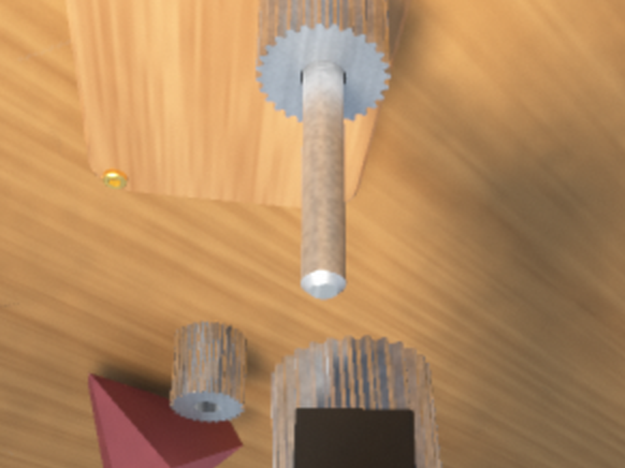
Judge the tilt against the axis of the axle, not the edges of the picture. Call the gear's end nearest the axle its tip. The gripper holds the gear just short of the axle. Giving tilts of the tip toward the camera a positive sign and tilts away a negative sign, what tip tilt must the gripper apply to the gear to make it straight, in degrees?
+3°

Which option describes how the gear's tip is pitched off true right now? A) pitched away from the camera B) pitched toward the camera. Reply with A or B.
A

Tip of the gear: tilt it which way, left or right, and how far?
3° to the right

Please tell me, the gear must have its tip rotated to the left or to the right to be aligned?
To the right.

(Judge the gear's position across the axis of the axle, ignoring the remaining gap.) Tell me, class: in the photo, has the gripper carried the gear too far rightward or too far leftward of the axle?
It has carried it too far rightward.

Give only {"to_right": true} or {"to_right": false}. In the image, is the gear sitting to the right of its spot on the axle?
{"to_right": true}

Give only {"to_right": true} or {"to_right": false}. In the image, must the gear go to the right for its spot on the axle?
{"to_right": false}
